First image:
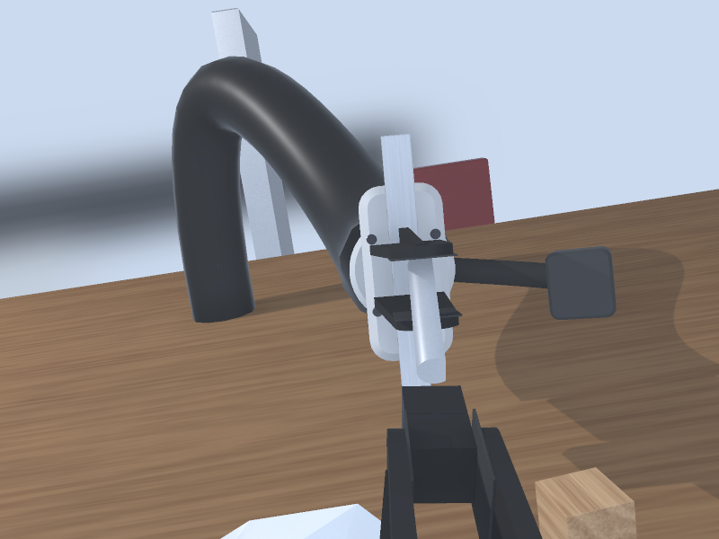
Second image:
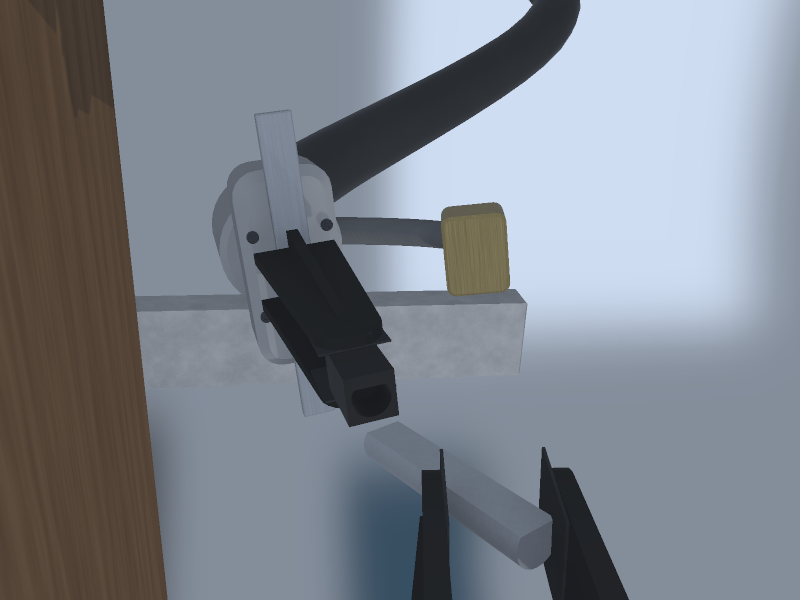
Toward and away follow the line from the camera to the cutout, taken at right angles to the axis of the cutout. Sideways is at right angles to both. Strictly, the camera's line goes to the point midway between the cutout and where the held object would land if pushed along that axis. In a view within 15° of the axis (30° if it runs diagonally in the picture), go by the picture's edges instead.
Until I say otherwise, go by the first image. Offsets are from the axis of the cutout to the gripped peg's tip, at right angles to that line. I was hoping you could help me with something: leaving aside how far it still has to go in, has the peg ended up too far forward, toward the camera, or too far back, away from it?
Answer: back
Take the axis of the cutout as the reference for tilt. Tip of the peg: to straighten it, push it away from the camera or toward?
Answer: Toward
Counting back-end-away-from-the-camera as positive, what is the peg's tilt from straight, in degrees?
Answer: -18 degrees
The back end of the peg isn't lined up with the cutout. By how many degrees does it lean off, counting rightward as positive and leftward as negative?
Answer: +3°
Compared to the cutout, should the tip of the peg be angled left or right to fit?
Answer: Right.
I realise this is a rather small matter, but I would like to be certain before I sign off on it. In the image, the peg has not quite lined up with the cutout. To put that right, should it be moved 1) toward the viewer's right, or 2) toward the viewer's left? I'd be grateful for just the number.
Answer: 2
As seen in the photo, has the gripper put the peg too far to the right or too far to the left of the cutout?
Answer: It has put it too far to the right.
